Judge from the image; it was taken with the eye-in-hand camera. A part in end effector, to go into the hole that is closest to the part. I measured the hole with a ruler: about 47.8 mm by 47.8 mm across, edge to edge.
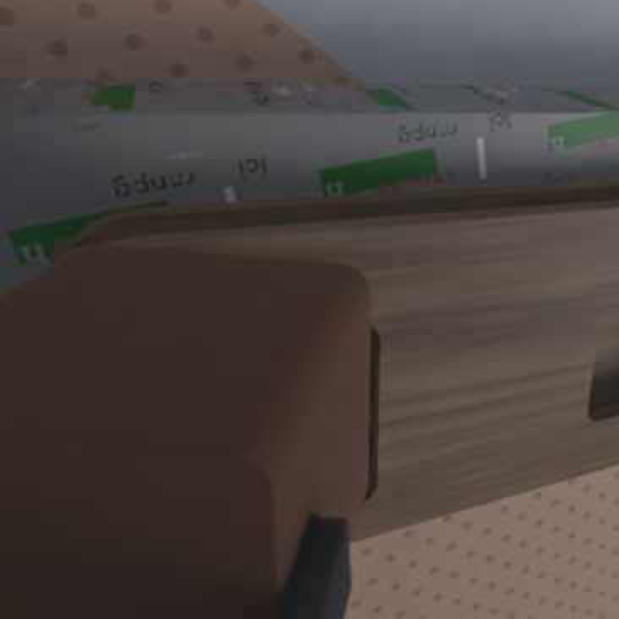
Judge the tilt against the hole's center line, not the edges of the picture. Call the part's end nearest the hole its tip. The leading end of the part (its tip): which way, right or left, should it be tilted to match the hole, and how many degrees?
Left, 25.5°
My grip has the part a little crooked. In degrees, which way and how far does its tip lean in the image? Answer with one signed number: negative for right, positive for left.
-25.5°
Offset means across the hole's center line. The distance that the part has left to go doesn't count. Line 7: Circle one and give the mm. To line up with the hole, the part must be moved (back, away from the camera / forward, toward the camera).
Back, away from the camera, 26.7 mm
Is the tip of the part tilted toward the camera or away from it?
away
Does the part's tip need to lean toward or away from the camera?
It needs to lean toward the camera.
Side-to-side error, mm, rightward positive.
-4.2 mm
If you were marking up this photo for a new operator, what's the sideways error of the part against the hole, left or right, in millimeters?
Left, 4.2 mm
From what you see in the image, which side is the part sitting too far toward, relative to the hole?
The left
